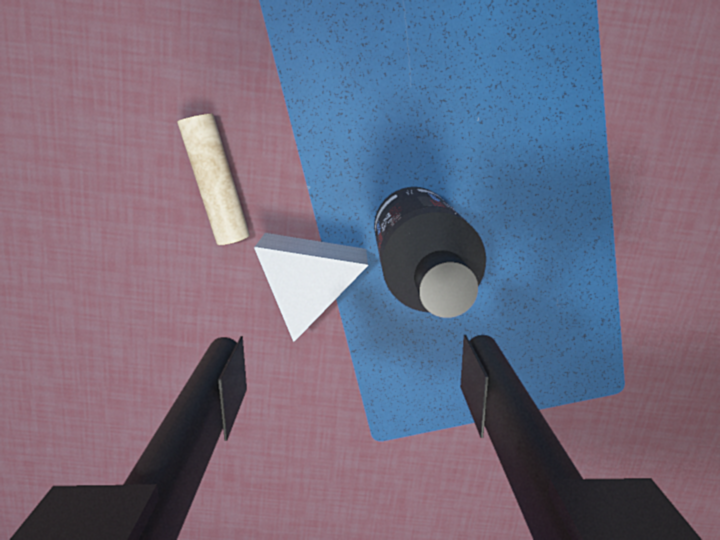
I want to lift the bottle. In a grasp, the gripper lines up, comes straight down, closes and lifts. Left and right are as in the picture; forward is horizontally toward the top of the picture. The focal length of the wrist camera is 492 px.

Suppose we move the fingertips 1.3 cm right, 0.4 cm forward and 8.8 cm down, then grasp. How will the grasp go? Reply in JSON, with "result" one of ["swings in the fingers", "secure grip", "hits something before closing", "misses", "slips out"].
{"result": "hits something before closing"}

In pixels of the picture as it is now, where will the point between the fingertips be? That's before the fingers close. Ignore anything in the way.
[377, 277]

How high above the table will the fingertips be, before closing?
12.0 cm

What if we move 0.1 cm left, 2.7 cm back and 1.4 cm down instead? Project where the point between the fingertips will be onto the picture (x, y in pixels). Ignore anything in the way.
[351, 404]

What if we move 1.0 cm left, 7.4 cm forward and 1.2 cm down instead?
[324, 152]
